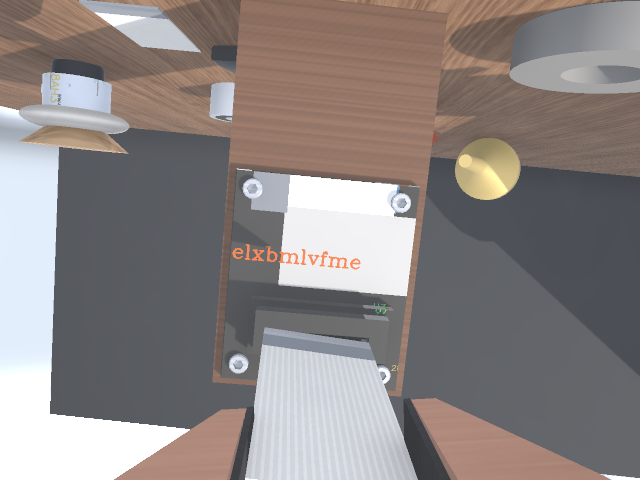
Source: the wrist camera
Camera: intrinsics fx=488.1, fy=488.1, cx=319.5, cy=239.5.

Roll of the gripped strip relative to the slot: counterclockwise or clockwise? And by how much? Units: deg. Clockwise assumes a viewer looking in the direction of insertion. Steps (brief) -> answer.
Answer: Across its tip, its midline runs from [265, 328] to [367, 344]
Matched to the slot, that would run from [265, 332] to [367, 340]
So it's rolled about 5° clockwise
Final answer: 5° clockwise
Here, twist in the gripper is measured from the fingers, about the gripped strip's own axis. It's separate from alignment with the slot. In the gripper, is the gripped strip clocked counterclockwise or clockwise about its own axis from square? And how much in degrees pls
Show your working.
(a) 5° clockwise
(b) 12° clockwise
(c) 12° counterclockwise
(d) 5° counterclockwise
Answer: Across its tip, its midline runs from [265, 328] to [367, 344]
Square in the fingers, that would run from [265, 339] to [368, 333]
So it's rolled about 12° clockwise
Final answer: b
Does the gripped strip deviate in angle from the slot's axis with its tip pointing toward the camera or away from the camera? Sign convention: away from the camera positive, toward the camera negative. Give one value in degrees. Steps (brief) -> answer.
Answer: Tip at [316, 336]
50 mm back along its center line: [333, 466]
If it were straight, that would be at [327, 438]
The difference has a component of 29.4 px away from the camera
At about 6.03 px/mm, that's 29.4 / 6.03 = 4.9 mm
Its tail end leans asin(4.9 / 50) = 6° that way, so its tip points toward the camera
Final answer: -6
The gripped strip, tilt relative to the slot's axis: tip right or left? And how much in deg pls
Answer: 1° left
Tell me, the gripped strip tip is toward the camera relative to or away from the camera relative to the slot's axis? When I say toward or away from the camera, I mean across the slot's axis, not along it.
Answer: Toward
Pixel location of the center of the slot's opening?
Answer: [321, 337]
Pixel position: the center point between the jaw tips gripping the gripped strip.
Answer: [329, 427]
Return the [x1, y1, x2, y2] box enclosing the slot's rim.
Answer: [273, 330, 368, 343]
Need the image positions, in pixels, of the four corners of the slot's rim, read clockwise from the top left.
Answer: [274, 330], [368, 338], [367, 343], [273, 336]
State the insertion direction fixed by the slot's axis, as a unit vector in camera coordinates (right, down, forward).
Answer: [-0.04, -0.12, 0.99]
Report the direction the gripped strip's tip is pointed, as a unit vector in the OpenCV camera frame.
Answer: [-0.06, -0.21, 0.97]
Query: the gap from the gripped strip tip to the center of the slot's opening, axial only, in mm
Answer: 18.6
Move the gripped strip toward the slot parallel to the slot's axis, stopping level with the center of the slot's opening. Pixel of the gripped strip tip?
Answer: [314, 316]
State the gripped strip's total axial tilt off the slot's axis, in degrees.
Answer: 6
